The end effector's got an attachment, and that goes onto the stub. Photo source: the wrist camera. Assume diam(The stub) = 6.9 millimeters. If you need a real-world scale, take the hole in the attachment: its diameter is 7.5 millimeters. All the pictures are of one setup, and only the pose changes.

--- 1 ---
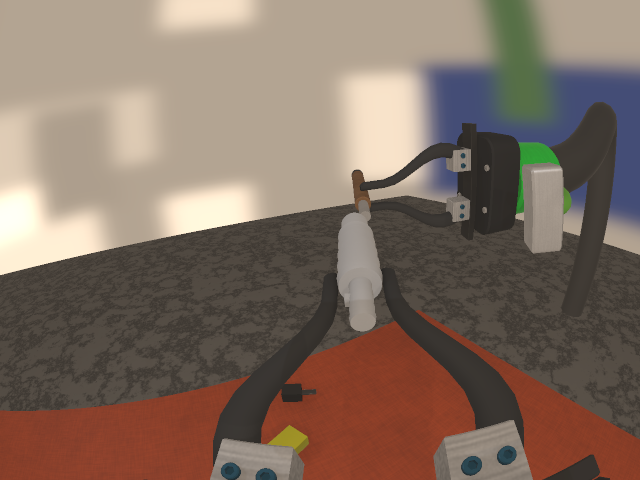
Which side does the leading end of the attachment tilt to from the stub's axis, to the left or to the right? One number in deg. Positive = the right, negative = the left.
-1
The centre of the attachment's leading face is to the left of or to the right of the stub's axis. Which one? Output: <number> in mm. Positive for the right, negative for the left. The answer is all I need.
-7.1
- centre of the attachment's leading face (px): (354, 224)
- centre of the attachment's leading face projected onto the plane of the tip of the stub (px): (354, 219)
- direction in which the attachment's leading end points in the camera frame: [0.09, -0.43, 0.90]

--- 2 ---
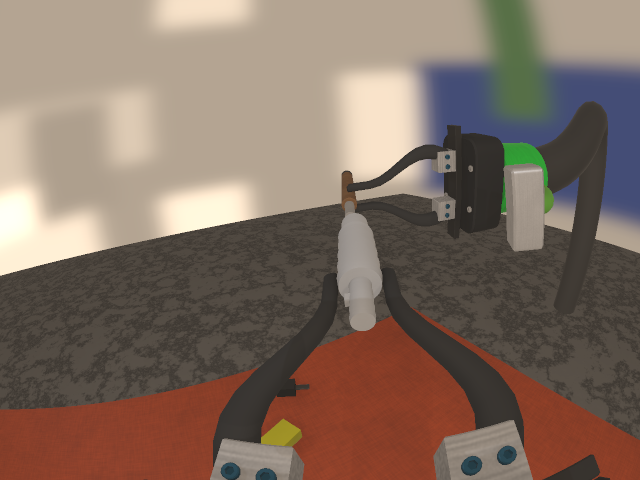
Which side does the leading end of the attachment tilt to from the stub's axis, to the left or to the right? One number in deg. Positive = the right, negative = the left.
0
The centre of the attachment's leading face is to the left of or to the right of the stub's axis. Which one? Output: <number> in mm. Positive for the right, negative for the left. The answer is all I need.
2.1
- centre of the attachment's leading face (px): (354, 225)
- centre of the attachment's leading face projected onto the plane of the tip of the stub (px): (353, 214)
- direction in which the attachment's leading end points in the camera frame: [0.09, -0.43, 0.90]

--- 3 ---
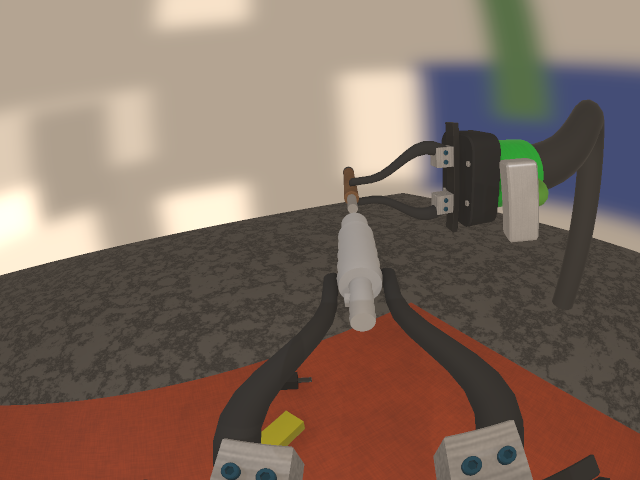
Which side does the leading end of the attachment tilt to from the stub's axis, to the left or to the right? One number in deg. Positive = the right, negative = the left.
0
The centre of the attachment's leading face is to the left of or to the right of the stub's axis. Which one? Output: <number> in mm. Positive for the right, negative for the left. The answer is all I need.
0.0
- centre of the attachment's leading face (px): (354, 224)
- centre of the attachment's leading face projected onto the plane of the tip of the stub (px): (352, 208)
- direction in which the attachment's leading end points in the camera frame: [0.09, -0.43, 0.90]

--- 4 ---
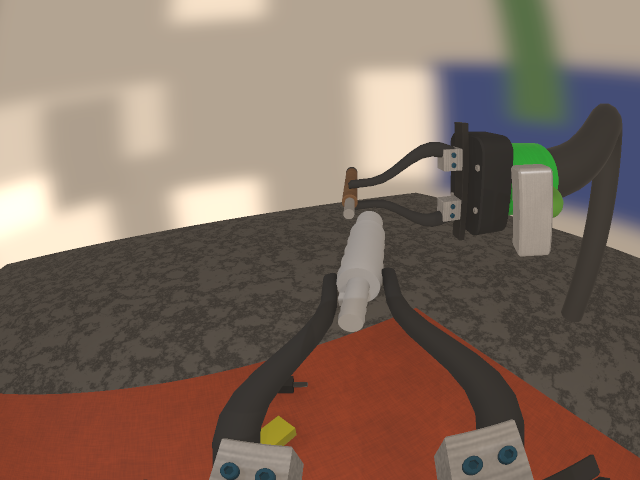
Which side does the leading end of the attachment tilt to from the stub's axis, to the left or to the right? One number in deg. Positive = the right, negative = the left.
6
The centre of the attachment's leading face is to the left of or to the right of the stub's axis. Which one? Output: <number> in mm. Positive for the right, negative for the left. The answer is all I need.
12.6
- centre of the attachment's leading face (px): (369, 223)
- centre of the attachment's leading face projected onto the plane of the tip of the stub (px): (368, 214)
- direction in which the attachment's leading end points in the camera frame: [0.24, -0.45, 0.86]

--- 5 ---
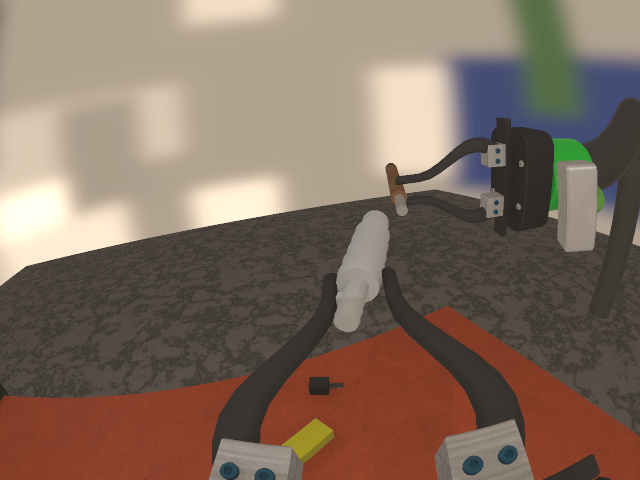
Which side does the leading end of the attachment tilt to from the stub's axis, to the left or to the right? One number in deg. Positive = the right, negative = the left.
7
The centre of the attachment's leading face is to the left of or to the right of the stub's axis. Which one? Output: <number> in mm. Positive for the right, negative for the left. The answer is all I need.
-16.8
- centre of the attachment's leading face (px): (375, 222)
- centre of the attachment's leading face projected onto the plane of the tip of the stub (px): (375, 215)
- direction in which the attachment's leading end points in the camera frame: [0.30, -0.46, 0.84]

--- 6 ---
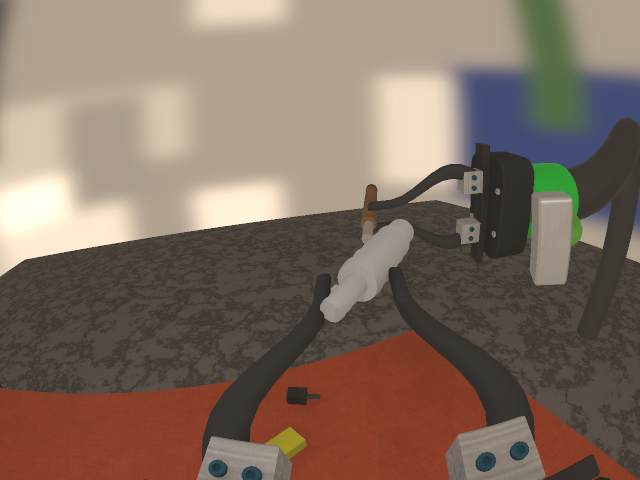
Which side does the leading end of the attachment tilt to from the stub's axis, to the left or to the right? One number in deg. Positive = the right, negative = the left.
20
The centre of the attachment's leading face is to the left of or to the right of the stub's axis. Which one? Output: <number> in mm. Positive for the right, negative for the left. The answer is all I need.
20.7
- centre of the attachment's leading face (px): (401, 231)
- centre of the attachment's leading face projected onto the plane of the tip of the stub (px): (400, 225)
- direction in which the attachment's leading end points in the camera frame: [0.54, -0.35, 0.76]

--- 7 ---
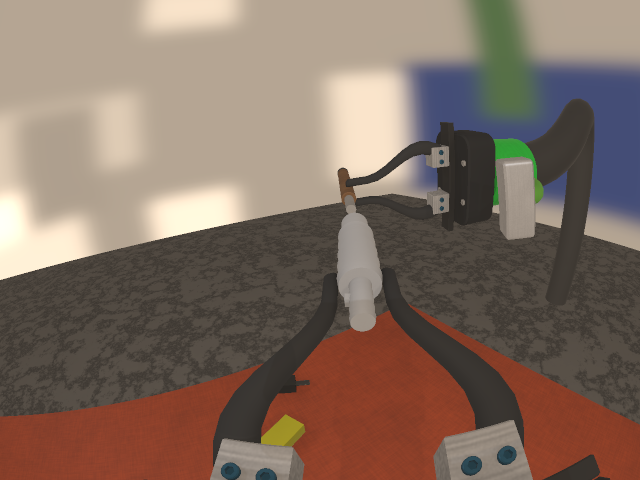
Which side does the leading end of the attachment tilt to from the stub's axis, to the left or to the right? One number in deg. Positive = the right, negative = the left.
2
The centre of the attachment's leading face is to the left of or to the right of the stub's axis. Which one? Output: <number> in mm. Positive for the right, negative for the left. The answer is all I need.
0.0
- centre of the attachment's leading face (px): (354, 224)
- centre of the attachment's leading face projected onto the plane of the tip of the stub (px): (351, 209)
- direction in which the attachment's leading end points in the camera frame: [0.09, -0.43, 0.90]

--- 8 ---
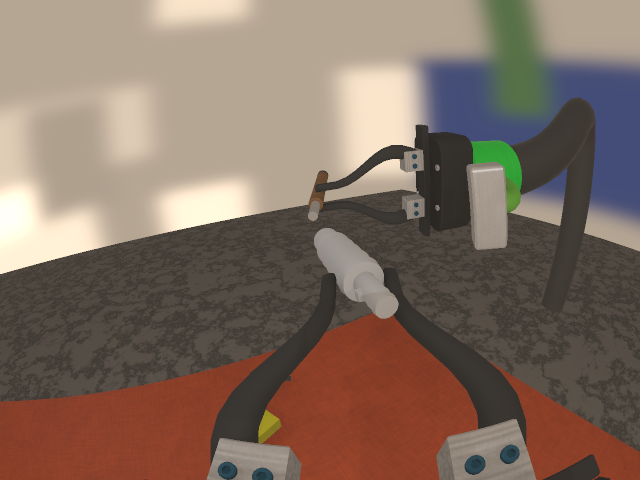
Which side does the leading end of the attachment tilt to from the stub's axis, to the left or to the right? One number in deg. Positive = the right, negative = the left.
-15
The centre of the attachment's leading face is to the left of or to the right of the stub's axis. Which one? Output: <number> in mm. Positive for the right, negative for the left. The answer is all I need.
11.2
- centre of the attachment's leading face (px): (326, 240)
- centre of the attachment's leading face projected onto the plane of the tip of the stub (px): (328, 220)
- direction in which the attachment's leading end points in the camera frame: [-0.21, -0.26, 0.94]
